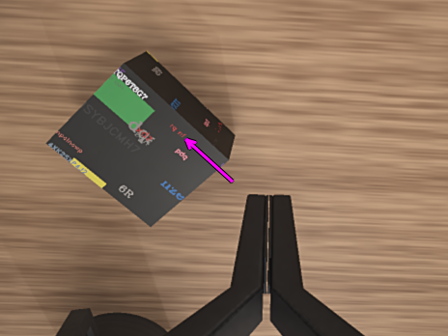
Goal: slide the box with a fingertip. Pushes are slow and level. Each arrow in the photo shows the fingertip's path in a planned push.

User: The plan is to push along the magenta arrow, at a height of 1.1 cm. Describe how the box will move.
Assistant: It slides, and turns counterclockwise by about 15° (seen from above).
